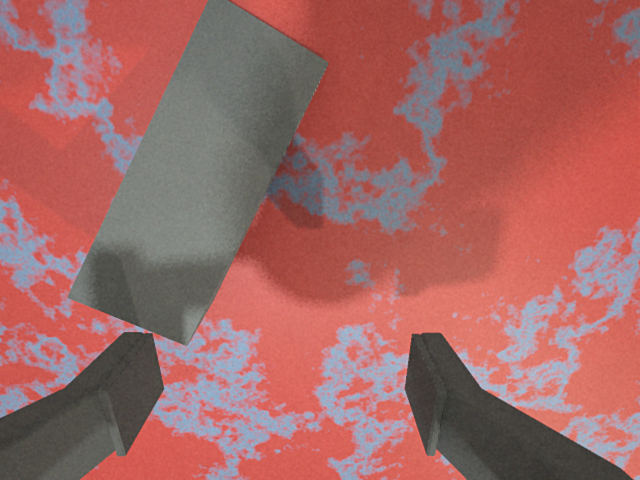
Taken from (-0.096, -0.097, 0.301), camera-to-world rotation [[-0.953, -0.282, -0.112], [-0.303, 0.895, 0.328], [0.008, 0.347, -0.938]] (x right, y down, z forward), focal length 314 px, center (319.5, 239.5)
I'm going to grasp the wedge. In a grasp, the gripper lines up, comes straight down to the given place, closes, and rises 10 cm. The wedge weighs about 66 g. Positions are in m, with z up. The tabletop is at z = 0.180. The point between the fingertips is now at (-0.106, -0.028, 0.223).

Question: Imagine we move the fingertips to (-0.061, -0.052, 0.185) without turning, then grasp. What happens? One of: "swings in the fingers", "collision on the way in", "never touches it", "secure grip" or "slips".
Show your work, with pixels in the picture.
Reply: Open fingertips: (94, 213) and (296, 214)
Their height above the table: 0.005 m
Way in: clear.
The fingers overlap it by 0.023 m from their tips.
Width at the pads: 0.056 m
Once gripped, the pads press on it about 10° from head-on.
Weight: about 66 g
Center of mass: (190, 211), 0.004 m horizontally from the middle of where it's gripped
The pads can hold that.
Answer: secure grip
